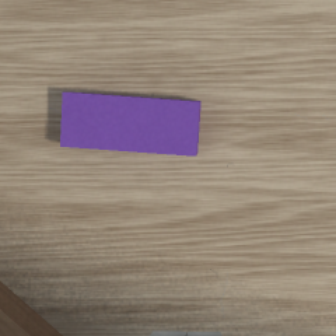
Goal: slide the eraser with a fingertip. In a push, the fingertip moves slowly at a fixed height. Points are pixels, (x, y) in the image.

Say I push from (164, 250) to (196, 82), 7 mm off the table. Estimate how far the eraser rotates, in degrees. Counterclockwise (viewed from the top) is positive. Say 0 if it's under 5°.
52
